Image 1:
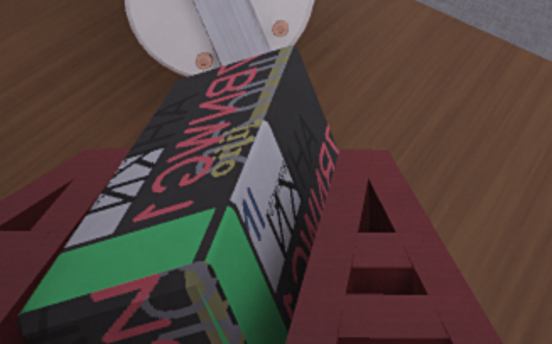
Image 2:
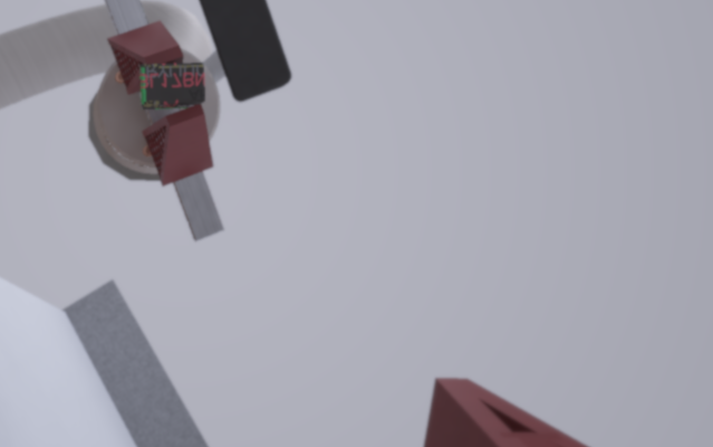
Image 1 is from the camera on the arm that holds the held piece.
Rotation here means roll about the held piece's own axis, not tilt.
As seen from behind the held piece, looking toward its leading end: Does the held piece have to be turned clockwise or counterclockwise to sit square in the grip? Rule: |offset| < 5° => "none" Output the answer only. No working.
Clockwise
